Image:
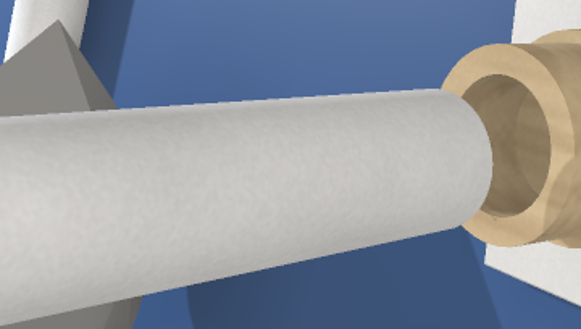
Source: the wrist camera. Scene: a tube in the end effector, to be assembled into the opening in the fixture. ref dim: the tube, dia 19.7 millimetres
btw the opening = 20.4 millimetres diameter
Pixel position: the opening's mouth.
(498, 146)

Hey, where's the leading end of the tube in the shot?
(434, 159)

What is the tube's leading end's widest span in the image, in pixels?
142 px

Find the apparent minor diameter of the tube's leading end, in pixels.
110 px

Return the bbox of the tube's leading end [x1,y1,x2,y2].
[381, 88, 492, 229]

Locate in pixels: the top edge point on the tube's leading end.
(427, 89)

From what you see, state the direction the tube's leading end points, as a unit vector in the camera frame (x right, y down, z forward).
[0.64, -0.10, 0.76]

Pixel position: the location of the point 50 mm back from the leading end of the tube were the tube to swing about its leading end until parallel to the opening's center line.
(97, 191)

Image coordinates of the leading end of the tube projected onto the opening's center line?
(446, 150)

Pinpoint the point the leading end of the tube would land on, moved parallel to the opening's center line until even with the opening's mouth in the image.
(486, 154)

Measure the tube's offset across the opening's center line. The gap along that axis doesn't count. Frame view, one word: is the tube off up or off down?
down

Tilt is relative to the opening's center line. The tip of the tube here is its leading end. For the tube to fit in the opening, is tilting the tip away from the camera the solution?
No

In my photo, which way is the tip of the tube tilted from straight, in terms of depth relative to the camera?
Away from the camera

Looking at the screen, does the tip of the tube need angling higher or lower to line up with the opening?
Lower

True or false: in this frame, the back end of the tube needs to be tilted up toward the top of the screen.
True

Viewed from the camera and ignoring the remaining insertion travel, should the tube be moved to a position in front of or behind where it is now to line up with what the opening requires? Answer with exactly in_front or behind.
in_front

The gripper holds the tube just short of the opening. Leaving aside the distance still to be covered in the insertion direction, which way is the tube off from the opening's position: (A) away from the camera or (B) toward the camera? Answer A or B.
A

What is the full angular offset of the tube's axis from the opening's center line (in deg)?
9.8 degrees
